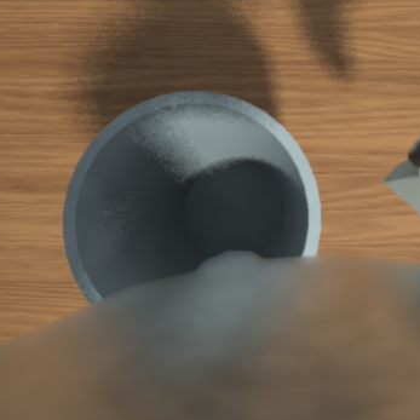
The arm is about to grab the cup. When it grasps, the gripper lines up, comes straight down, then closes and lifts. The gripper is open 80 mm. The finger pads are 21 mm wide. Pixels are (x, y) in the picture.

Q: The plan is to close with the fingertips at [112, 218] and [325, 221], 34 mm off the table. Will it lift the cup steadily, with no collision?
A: Yes.
